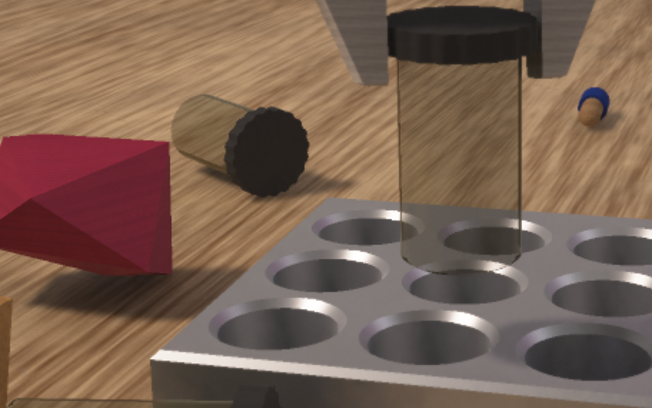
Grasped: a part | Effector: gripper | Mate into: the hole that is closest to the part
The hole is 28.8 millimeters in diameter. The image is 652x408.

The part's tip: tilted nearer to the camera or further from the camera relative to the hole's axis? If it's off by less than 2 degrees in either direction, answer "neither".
neither

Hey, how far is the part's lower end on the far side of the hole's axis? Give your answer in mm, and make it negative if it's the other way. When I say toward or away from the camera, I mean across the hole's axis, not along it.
-6

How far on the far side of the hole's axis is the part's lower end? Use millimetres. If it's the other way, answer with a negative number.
-6

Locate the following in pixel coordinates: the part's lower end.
(461, 255)

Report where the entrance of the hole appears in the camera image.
(429, 336)

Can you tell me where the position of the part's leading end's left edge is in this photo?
(406, 256)

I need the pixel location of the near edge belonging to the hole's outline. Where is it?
(428, 361)

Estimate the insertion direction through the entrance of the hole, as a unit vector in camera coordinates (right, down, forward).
[0.00, 0.97, 0.23]

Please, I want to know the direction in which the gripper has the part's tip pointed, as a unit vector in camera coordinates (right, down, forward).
[0.01, 0.97, 0.25]

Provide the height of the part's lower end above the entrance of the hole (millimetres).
22

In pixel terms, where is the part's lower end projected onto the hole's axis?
(428, 246)

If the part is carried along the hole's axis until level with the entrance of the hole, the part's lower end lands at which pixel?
(461, 346)

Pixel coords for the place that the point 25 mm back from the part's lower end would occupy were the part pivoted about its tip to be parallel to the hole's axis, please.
(461, 148)

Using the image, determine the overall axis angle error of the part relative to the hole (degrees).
1
